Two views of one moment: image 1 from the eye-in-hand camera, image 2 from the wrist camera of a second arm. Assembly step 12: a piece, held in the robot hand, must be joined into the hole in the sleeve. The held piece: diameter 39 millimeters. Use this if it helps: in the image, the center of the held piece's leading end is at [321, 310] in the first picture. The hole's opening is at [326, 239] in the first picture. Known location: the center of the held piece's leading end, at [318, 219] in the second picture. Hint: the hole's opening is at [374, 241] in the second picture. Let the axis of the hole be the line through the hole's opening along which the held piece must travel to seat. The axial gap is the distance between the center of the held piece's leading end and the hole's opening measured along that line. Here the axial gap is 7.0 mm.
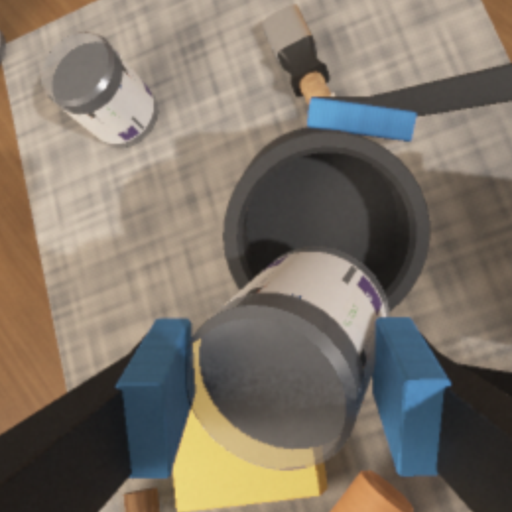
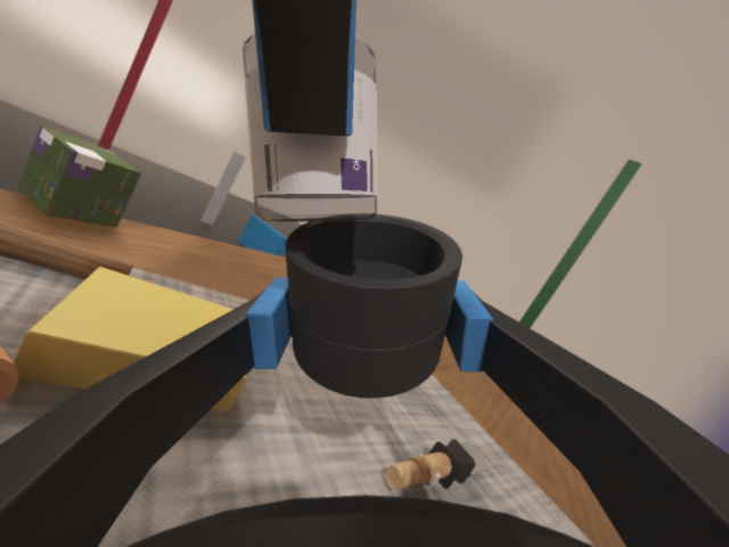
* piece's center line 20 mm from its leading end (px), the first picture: [302, 339]
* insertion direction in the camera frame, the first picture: [-0.02, -0.32, 0.95]
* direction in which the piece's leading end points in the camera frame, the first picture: [0.30, -0.33, 0.89]
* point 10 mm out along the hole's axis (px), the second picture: [376, 213]
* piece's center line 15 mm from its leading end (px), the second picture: [316, 172]
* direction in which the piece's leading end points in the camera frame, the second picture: [0.01, 0.98, 0.19]
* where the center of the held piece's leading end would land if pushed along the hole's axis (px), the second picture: [318, 239]
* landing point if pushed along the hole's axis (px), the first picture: [320, 302]
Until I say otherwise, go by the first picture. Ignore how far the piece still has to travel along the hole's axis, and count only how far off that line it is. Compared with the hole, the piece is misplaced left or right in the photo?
Left
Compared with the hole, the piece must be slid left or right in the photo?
Right
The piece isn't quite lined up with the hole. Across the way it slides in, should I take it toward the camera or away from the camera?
toward
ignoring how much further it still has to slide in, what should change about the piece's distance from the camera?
make it closer
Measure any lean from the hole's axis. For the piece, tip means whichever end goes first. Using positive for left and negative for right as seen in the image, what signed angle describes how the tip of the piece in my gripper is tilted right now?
-18°
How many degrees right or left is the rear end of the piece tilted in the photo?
18° left.
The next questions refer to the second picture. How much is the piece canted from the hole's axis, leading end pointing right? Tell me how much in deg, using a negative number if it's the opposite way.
3
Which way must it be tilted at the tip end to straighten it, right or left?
left
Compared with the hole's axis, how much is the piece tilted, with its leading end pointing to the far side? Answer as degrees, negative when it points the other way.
-18
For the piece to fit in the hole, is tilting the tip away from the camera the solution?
Yes
